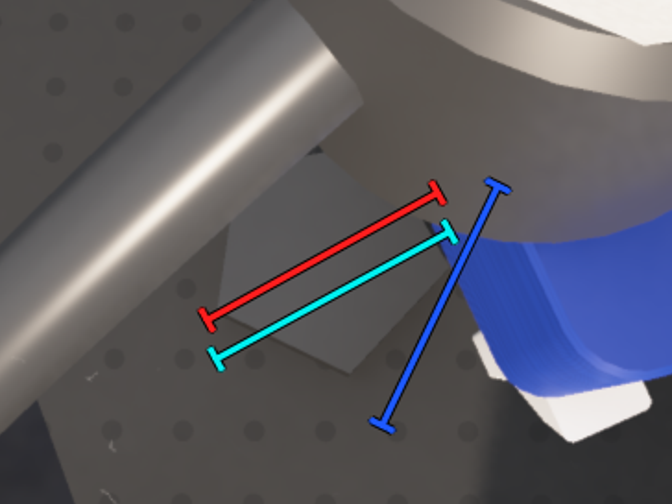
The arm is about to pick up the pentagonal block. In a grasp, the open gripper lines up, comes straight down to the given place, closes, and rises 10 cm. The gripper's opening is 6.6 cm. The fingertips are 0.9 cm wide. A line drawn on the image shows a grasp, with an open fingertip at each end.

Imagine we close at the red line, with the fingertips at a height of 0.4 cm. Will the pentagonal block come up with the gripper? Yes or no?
Yes
